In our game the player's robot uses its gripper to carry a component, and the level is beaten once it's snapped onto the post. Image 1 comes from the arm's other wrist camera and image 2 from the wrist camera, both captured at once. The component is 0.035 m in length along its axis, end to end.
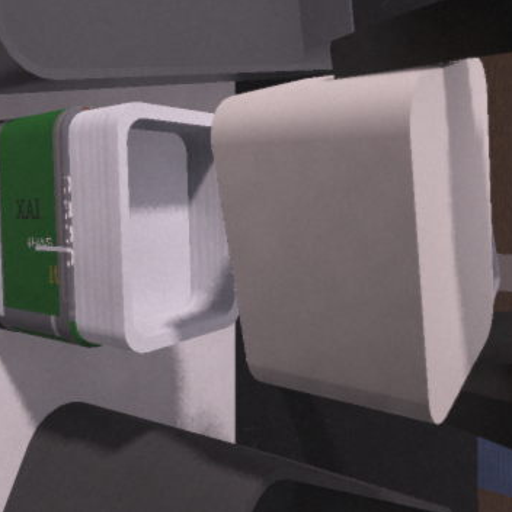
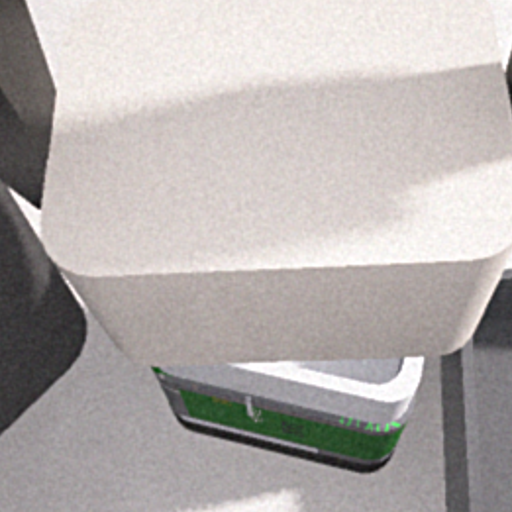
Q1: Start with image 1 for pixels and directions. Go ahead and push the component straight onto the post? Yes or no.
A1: No. Twist the component 15° clockwise, as seen from its tail end. Shift the component 4.0 mm toward the camera. Then guide it straight on.
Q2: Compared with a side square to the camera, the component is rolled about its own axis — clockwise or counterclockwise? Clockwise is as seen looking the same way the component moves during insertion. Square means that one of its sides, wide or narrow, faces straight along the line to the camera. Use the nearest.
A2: Counterclockwise
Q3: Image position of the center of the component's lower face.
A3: [288, 224]
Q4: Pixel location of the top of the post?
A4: [186, 225]
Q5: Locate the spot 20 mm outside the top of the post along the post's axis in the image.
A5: [257, 226]
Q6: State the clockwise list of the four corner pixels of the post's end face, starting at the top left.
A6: [116, 98], [236, 117], [241, 323], [125, 358]
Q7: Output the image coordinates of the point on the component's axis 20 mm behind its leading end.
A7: [380, 228]
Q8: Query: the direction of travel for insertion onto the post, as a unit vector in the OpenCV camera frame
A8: [-0.79, -0.01, 0.62]
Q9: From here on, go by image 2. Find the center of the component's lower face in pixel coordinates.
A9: [288, 235]
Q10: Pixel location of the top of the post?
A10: [292, 278]
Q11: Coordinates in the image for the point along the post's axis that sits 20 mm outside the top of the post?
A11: [292, 229]
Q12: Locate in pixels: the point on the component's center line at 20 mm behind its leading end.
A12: [281, 172]
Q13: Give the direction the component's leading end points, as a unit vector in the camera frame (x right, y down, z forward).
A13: [0.09, 0.45, 0.89]
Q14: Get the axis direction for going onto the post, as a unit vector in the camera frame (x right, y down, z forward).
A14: [0.06, 0.47, 0.88]
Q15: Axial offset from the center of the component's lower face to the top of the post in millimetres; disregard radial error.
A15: 25.2 mm
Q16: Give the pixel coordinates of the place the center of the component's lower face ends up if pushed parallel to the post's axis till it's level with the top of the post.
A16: [289, 297]
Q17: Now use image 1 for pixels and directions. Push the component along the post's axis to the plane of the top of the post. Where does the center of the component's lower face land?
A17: [198, 223]
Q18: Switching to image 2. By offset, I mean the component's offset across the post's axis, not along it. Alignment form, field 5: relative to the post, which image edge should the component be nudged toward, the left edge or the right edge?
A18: Right edge
